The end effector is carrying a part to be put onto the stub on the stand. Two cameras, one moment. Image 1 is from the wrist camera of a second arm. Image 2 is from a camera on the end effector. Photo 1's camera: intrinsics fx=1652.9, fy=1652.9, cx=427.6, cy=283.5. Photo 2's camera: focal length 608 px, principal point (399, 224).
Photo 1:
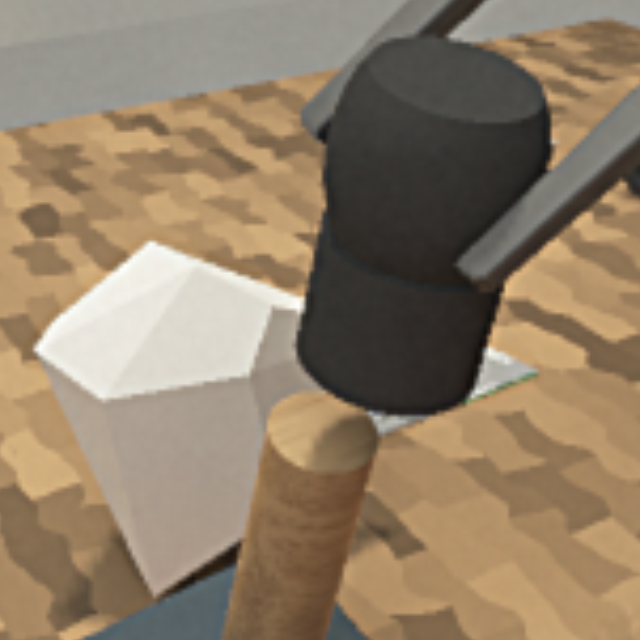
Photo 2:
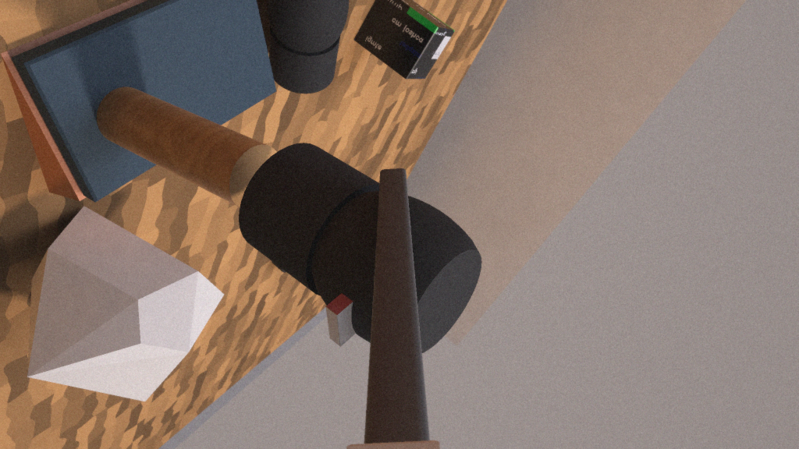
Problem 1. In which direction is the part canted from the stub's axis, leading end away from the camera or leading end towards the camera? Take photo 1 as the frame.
Towards
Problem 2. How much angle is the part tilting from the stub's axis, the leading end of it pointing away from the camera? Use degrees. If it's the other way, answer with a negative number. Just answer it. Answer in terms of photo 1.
-7
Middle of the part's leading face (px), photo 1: (386, 359)
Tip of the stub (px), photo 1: (323, 431)
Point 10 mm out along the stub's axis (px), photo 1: (333, 391)
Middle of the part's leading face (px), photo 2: (286, 197)
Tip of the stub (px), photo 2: (256, 177)
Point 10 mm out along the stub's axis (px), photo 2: (280, 188)
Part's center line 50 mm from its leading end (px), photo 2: (431, 293)
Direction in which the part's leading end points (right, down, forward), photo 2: [-0.75, -0.47, 0.46]
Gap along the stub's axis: 19 mm
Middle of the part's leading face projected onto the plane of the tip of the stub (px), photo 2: (237, 173)
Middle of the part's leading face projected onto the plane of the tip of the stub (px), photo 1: (365, 438)
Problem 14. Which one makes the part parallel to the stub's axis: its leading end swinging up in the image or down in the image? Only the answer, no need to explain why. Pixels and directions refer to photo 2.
Down
